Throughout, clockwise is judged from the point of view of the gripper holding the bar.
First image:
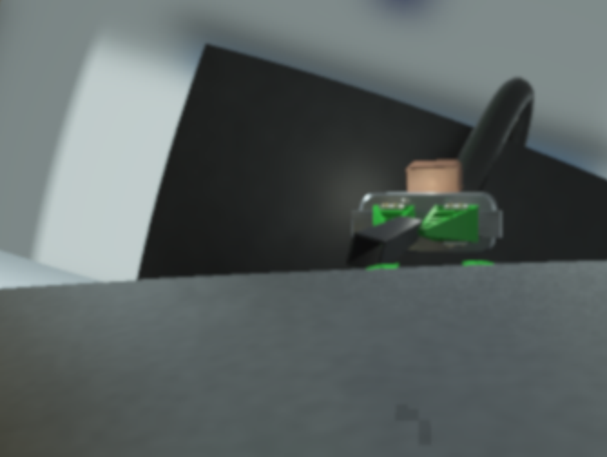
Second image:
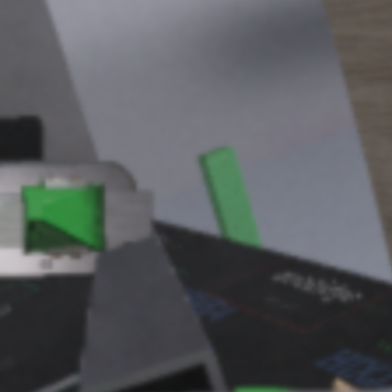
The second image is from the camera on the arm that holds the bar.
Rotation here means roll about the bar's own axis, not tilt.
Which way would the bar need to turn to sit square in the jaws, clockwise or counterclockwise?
clockwise

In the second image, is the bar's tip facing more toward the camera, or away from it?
away
